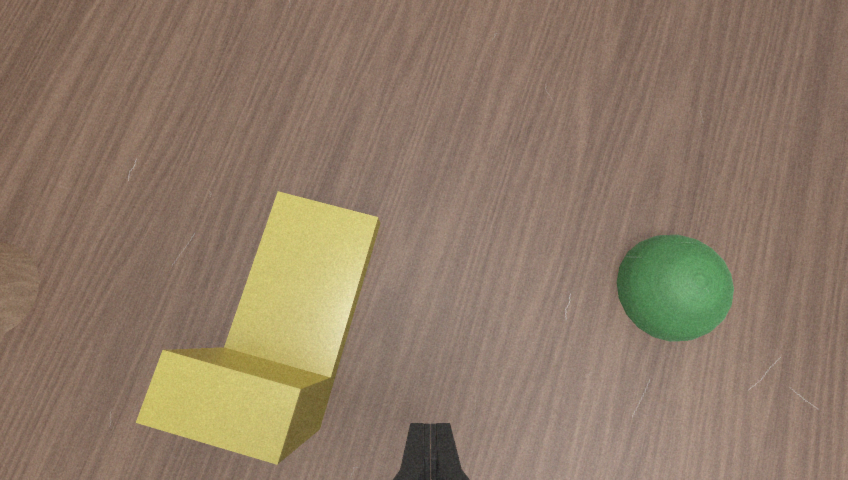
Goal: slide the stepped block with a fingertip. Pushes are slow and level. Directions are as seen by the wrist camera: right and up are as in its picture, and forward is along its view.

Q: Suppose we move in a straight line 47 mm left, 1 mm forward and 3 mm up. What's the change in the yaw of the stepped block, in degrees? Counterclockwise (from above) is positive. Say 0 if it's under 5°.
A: -13

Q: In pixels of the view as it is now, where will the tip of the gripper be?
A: (298, 433)

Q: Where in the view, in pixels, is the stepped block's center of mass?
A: (274, 348)

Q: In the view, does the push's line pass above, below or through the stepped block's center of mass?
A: Below it

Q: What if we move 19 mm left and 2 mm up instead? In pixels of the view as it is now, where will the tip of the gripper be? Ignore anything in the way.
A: (378, 438)
